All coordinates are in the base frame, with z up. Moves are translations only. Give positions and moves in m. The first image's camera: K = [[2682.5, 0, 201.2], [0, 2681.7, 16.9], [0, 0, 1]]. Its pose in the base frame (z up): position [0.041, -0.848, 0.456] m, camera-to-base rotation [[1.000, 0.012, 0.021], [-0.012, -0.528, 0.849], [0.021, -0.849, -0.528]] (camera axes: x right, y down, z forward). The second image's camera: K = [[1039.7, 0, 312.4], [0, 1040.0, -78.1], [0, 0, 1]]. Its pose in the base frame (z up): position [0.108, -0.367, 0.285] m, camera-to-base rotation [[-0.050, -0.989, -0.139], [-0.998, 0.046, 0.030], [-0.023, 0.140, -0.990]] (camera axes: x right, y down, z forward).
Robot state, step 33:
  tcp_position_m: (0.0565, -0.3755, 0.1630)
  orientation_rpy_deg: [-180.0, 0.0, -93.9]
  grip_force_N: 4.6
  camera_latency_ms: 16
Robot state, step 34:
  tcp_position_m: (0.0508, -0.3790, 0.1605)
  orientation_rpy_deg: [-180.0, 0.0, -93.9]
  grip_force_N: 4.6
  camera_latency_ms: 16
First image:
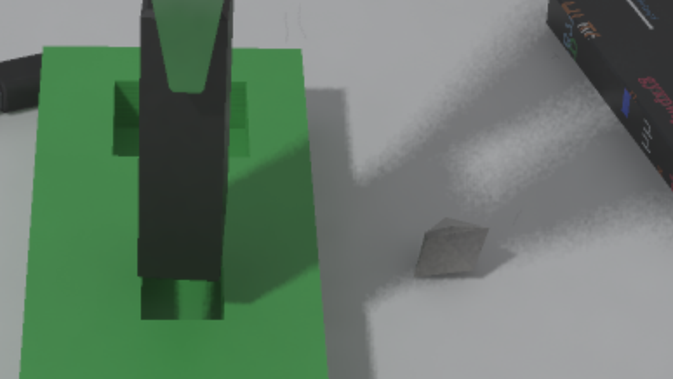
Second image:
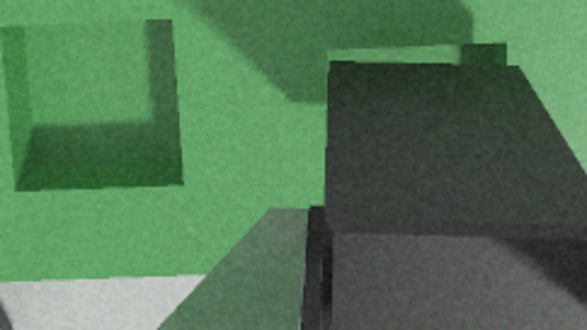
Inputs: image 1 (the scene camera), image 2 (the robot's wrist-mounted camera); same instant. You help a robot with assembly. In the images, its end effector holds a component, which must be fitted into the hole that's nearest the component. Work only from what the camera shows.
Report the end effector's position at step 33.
(0.0565, -0.3755, 0.1630)

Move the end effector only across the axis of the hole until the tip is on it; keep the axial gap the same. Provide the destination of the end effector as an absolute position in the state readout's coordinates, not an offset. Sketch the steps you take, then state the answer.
Now at (0.0508, -0.3790, 0.1605)
Move by (-0.0001, 0.0000, 0.0000)
x: 0.0508 - 0.0001 = 0.0507
y: -0.3790 + 0.0000 = -0.3790
z: 0.1605 + 0.0000 = 0.1605
So: (0.0507, -0.3790, 0.1605)
